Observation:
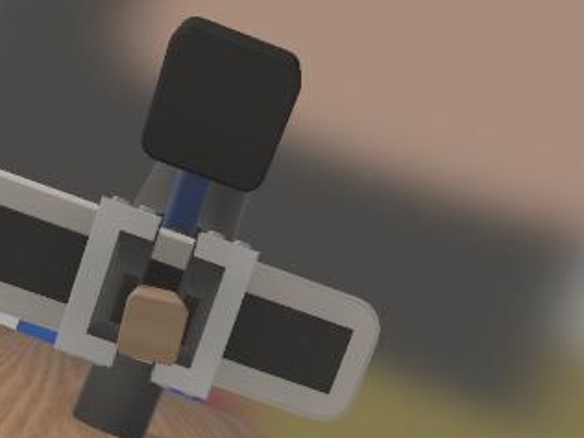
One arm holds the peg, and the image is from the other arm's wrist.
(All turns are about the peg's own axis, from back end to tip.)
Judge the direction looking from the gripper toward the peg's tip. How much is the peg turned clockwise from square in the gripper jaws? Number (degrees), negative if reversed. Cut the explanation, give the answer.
5

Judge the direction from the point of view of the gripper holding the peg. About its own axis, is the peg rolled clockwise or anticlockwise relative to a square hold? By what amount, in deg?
5° clockwise

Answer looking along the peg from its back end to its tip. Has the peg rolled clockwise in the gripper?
Yes
